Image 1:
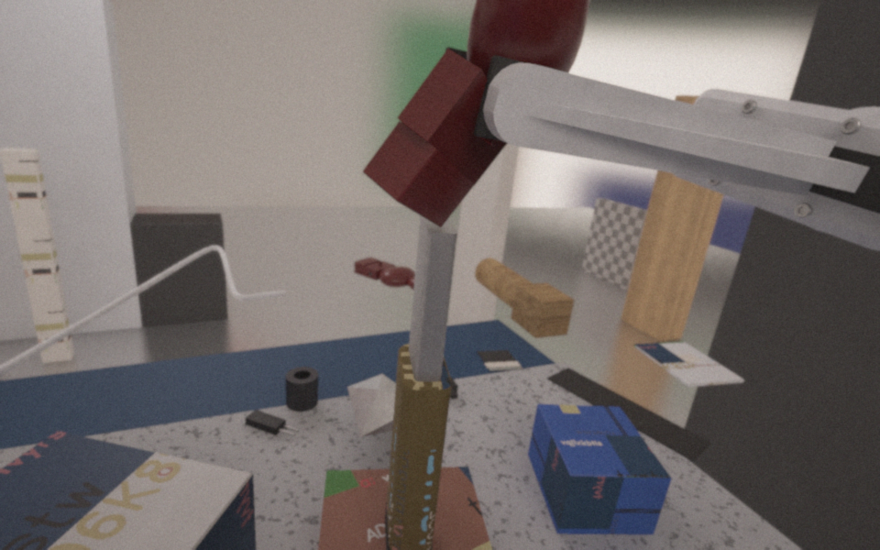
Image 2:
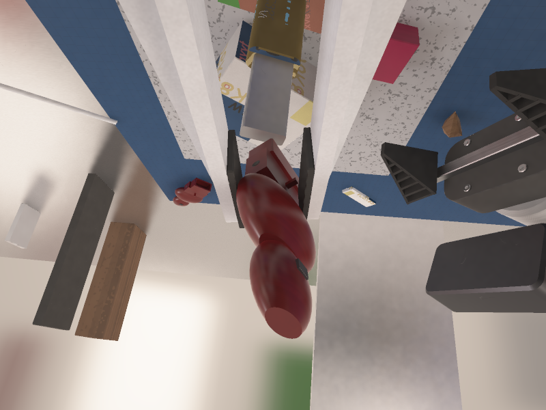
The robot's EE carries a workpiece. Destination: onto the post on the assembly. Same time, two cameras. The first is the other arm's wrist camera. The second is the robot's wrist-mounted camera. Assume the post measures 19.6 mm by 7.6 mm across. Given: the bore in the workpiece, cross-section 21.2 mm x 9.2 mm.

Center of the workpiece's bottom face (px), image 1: (404, 201)
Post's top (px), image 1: (437, 223)
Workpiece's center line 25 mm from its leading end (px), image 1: (469, 116)
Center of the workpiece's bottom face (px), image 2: (274, 165)
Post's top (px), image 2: (262, 136)
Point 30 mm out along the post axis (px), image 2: (253, 197)
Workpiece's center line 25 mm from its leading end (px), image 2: (276, 193)
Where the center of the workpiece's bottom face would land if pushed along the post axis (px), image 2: (276, 153)
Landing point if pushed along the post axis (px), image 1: (402, 229)
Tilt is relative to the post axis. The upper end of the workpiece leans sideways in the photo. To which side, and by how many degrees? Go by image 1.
Right, 33°
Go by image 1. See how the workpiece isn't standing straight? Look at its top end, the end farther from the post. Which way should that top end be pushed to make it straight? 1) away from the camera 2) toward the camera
2
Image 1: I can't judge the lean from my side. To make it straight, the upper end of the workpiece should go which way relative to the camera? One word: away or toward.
toward
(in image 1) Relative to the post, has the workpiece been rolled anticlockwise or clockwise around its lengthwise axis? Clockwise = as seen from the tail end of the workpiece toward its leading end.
Clockwise
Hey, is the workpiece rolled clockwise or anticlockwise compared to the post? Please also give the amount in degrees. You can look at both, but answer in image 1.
42° clockwise
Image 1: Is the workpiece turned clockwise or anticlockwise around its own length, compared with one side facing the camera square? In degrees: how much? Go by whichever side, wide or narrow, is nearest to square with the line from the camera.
32° clockwise
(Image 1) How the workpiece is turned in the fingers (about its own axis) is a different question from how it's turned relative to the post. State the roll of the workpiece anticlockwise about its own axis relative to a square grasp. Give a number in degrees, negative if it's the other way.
+30
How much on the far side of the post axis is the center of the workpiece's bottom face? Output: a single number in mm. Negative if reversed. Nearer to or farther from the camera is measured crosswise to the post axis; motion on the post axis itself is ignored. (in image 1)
-10
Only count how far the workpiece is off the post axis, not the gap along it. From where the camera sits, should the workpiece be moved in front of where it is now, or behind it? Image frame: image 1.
behind
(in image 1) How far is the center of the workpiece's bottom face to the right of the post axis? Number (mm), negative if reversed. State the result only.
-9
